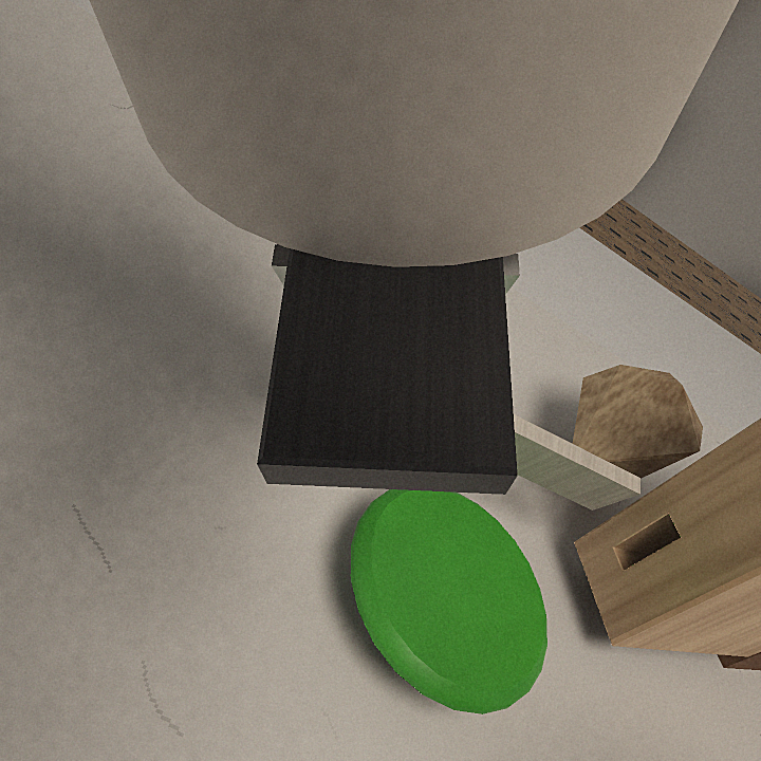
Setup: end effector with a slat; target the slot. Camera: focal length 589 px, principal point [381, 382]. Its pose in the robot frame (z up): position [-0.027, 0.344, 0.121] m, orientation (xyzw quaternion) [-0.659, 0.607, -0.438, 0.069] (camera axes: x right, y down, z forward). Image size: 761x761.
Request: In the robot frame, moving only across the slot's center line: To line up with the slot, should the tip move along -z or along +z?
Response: -z
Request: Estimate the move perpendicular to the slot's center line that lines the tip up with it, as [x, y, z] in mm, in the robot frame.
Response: [-12.3, 0.0, -2.1]
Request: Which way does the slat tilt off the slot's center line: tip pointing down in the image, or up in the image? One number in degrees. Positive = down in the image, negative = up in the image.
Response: +11
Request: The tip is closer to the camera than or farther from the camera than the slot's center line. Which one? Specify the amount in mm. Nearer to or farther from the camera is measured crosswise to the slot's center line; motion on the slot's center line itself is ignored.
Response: 6.1 mm farther
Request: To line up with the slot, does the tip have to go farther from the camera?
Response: No
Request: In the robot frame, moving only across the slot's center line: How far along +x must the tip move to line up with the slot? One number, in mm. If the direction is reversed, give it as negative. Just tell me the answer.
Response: -12.3
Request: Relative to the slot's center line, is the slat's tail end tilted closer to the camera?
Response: No
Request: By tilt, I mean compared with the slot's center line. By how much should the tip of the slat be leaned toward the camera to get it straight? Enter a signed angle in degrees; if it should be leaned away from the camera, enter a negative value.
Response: -10°
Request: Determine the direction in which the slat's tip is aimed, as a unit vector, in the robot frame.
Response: [-0.26, -0.97, 0.02]
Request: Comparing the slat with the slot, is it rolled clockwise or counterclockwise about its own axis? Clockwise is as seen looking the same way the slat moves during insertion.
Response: Clockwise
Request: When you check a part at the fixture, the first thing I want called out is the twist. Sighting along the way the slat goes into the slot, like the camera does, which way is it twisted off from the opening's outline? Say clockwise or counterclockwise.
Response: clockwise
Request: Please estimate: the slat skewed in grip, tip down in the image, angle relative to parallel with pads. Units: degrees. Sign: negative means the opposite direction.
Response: +13
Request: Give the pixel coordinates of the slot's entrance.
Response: [644, 542]
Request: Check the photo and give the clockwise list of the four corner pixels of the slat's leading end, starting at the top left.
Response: [593, 495], [641, 478], [641, 494], [592, 510]
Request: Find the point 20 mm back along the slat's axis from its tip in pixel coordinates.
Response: [558, 467]
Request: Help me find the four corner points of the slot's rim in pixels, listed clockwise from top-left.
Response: [613, 547], [668, 513], [679, 537], [622, 570]
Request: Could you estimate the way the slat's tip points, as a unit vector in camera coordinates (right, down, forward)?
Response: [0.87, 0.42, 0.25]
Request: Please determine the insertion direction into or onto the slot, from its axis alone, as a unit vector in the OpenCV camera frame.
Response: [0.86, 0.25, 0.44]
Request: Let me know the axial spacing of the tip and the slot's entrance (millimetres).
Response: 6.8
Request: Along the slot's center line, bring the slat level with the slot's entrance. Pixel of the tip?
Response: [632, 499]
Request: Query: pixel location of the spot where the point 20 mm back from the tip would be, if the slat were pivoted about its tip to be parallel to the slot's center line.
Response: [563, 482]
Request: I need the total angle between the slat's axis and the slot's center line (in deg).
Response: 15
